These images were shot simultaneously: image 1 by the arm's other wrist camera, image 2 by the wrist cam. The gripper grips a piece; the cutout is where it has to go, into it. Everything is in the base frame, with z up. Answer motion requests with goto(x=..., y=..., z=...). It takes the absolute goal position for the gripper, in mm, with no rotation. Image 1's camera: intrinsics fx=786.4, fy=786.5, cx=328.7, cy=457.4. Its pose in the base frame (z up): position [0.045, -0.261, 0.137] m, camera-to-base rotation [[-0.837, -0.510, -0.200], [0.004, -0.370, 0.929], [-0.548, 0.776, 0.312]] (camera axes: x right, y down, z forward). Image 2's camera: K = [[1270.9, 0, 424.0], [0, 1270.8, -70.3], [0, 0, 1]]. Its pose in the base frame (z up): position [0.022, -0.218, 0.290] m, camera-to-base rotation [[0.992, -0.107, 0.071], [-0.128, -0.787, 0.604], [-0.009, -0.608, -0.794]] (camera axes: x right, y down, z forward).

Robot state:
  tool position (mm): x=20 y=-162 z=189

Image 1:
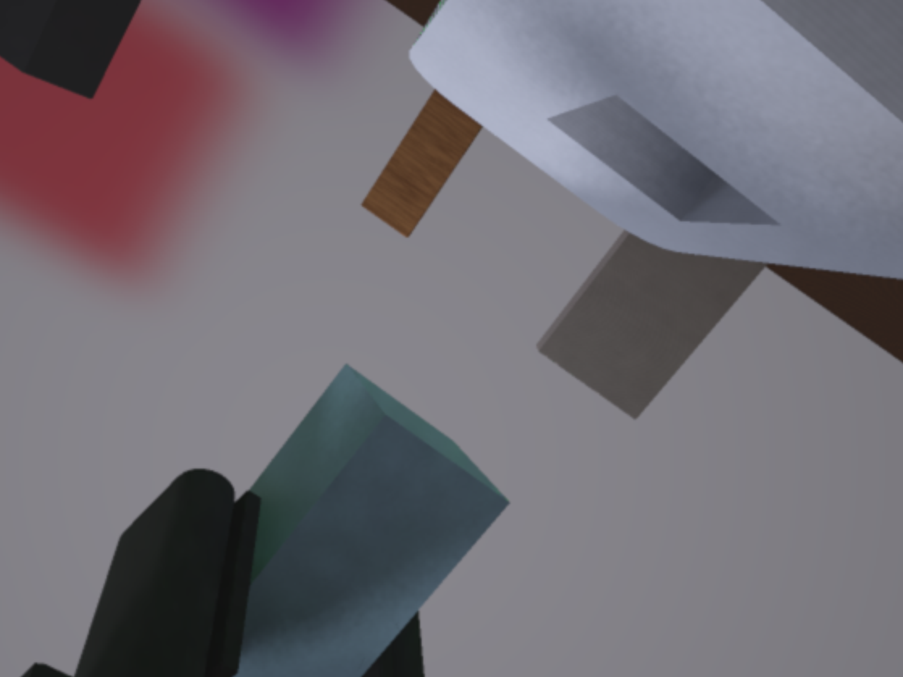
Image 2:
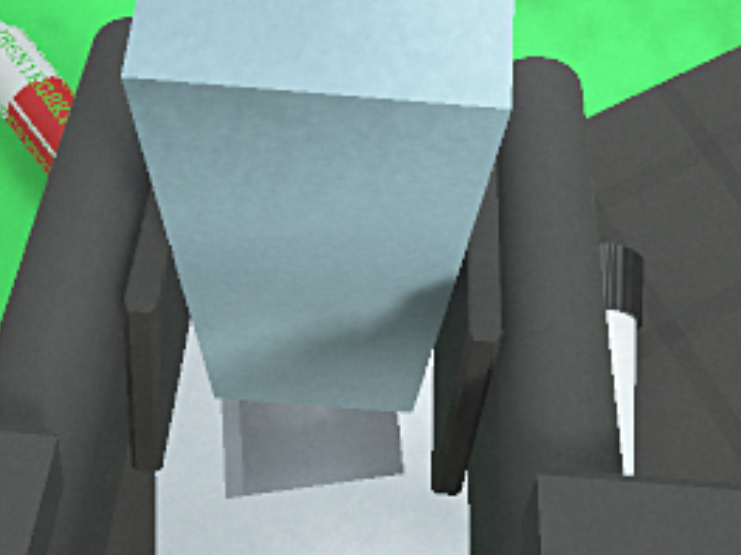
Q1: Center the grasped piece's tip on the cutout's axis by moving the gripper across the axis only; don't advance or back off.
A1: goto(x=15, y=-161, z=189)
